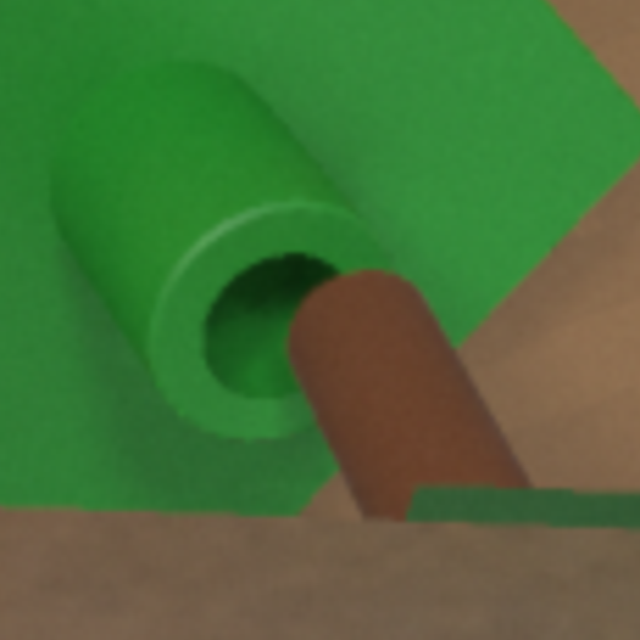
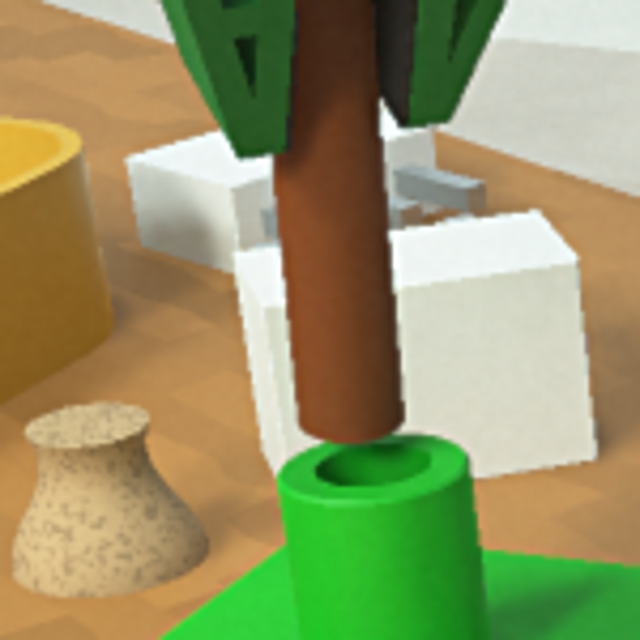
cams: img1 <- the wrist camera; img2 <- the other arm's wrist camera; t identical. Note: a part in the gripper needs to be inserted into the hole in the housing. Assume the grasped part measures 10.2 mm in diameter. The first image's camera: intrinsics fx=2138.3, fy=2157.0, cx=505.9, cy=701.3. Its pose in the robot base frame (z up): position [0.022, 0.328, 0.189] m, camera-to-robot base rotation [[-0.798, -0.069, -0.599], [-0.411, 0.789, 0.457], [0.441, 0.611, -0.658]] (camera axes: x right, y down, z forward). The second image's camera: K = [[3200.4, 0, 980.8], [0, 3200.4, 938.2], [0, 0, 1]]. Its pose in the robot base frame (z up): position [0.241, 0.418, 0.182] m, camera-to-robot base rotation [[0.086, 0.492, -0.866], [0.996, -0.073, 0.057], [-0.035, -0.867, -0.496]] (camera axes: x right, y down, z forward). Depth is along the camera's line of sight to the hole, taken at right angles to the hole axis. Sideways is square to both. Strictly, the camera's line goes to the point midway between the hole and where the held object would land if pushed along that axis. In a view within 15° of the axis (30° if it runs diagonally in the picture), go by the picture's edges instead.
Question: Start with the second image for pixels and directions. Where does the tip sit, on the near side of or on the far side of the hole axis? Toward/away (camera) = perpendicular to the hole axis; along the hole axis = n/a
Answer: far side
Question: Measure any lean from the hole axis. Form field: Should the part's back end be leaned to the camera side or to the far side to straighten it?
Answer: The back end should be leaned 6.7° to the far side.
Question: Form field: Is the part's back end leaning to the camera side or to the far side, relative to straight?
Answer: The back end leans 6.7° to the camera side.
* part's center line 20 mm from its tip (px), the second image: (333, 223)
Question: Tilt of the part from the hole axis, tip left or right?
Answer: left
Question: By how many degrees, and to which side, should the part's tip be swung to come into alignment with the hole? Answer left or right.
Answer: 2.5 degrees, right
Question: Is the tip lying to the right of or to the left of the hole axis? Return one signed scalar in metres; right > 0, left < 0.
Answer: -0.001
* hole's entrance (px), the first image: (279, 328)
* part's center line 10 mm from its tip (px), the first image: (403, 419)
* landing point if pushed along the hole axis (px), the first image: (341, 313)
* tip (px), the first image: (360, 337)
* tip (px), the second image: (351, 419)
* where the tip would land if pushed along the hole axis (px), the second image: (356, 450)
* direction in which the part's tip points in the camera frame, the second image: [-0.03, 0.81, 0.58]
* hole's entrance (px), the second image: (373, 465)
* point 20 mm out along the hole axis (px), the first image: (399, 490)
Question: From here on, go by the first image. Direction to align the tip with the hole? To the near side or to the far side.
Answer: near side
